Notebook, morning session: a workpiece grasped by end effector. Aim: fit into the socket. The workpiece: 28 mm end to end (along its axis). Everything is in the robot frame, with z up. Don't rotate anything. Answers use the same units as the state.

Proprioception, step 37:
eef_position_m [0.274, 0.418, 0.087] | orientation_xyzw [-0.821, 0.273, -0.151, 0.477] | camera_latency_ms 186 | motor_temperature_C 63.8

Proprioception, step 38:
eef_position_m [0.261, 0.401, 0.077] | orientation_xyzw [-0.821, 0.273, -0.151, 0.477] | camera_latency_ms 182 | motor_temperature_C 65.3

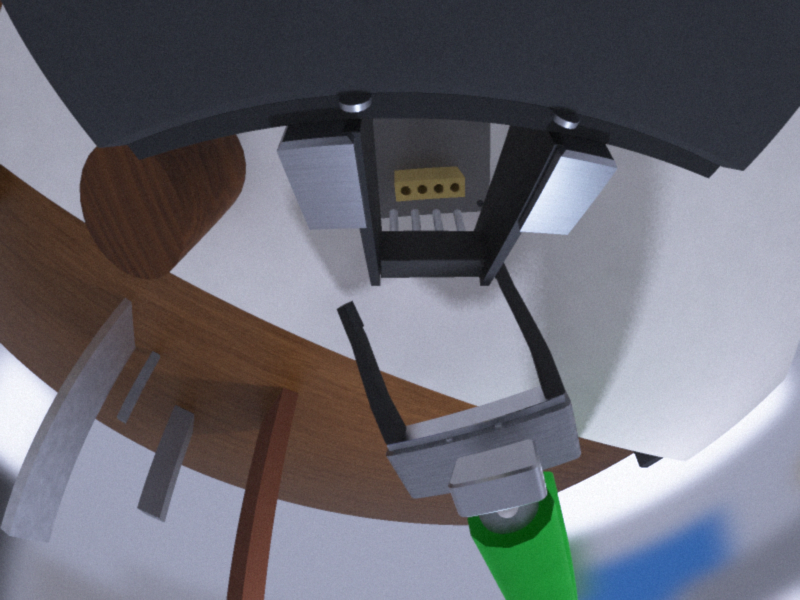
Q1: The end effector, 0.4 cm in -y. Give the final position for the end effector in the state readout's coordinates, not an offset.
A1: [0.261, 0.397, 0.077]
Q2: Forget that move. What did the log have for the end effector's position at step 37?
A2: [0.274, 0.418, 0.087]
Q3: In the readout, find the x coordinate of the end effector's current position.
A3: 0.261
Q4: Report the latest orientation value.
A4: [-0.821, 0.273, -0.151, 0.477]
